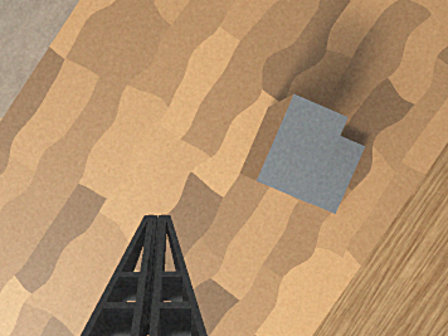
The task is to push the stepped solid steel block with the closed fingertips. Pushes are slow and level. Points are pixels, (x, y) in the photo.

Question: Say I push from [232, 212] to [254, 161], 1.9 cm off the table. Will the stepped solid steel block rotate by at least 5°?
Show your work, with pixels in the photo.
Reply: In the photo, it goes mostly up.
The center of mass is at [292, 152]. Projected to the push's height, it's at [287, 152].
The push's line passes left of the center of mass.
Pushing up, left of the center of mass, turns it clockwise.
Answer: Yes
